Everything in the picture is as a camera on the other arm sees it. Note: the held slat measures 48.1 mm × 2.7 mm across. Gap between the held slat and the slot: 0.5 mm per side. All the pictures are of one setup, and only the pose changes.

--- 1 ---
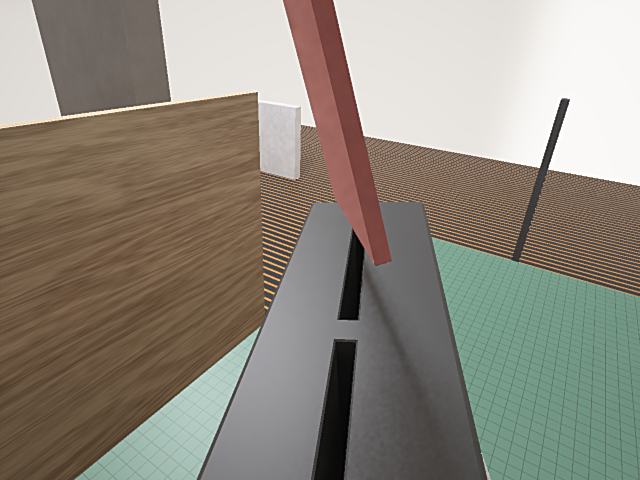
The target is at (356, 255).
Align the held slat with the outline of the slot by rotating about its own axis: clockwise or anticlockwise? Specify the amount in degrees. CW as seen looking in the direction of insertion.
clockwise, 14.8°
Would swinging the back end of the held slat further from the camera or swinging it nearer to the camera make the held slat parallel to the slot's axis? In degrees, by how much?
nearer, 6.6°
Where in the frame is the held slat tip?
(355, 221)
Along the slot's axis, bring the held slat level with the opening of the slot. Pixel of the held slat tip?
(356, 277)

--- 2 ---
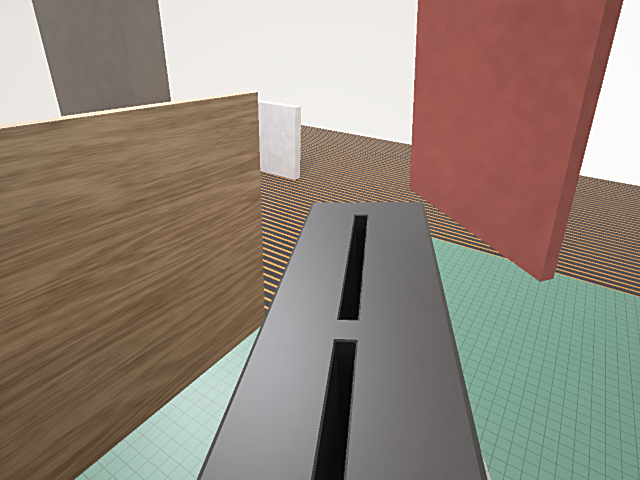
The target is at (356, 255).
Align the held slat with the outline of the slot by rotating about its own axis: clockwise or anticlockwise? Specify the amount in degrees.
clockwise, 23.6°
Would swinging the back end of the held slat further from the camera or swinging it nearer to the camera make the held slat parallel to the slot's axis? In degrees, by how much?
further, 0.9°
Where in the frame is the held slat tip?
(464, 224)
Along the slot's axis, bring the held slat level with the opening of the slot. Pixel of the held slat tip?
(460, 259)

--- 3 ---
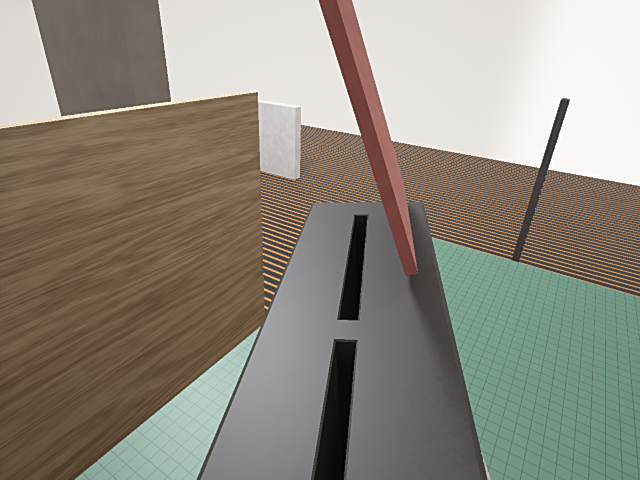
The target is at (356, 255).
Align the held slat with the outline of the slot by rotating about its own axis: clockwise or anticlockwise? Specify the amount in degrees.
clockwise, 0.6°
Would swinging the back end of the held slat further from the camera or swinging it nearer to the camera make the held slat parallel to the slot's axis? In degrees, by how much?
further, 3.2°
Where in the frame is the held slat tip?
(404, 222)
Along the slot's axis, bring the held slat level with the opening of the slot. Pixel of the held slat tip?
(404, 233)

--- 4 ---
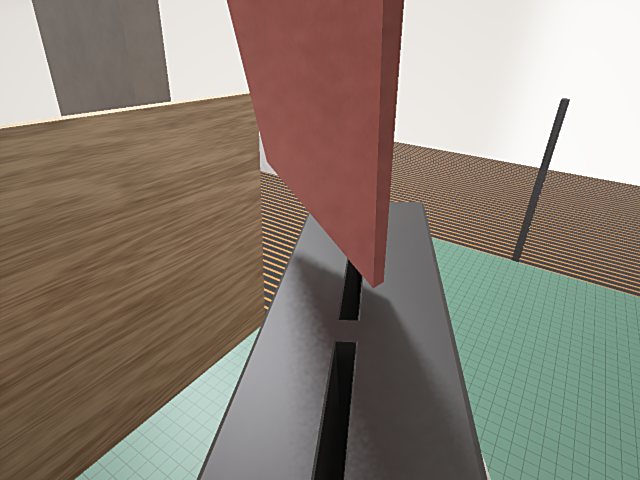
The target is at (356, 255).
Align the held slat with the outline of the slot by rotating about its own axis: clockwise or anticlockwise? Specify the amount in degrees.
clockwise, 37.9°
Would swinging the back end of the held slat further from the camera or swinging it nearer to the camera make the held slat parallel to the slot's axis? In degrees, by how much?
further, 24.9°
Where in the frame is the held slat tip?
(317, 214)
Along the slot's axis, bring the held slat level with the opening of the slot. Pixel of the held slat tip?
(320, 252)

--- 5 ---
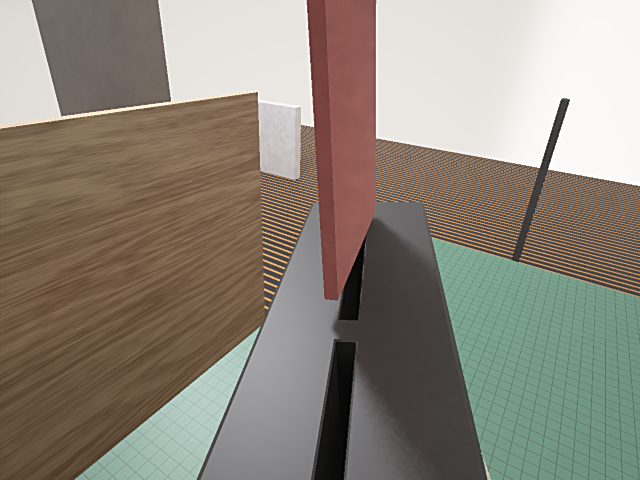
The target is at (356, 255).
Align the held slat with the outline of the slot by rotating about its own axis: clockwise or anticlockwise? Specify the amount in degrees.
anticlockwise, 7.3°
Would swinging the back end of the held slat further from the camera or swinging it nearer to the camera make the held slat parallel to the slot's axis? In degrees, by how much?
nearer, 2.8°
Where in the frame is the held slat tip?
(355, 246)
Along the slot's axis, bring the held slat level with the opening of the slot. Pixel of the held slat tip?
(355, 255)

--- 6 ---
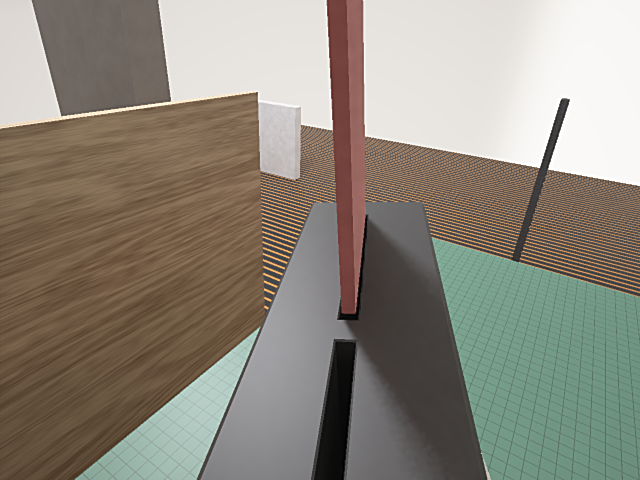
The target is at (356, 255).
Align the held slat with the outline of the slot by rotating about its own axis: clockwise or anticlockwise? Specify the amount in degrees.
0.0°
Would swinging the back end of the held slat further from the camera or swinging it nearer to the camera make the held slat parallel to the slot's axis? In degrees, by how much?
0.0°
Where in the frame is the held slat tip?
(356, 252)
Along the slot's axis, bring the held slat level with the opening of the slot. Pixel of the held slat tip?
(356, 255)

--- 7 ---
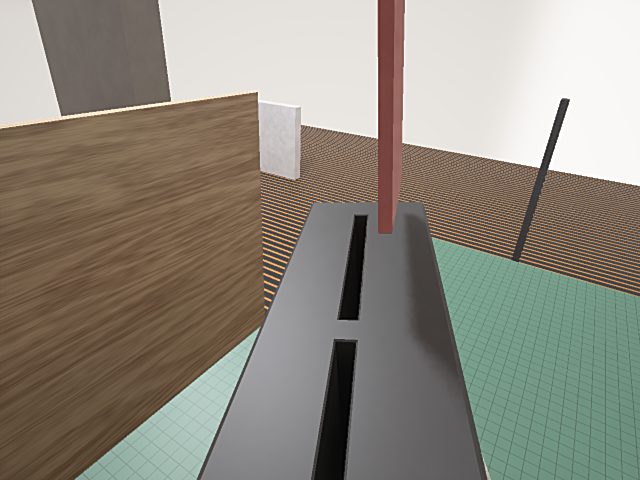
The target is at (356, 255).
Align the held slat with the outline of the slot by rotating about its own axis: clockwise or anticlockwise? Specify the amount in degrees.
anticlockwise, 4.5°
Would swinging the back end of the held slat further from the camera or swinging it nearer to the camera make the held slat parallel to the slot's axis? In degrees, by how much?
nearer, 7.0°
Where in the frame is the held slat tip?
(392, 201)
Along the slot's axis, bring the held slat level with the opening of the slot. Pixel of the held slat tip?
(391, 239)

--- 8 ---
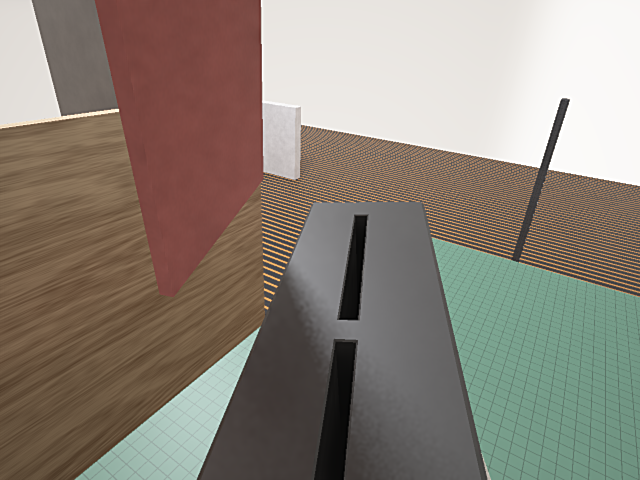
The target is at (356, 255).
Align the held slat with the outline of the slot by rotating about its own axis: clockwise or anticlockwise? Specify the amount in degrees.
anticlockwise, 4.1°
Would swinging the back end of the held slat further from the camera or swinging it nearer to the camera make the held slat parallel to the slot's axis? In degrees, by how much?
further, 9.0°
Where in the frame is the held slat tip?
(222, 225)
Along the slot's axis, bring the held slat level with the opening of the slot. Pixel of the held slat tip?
(231, 270)
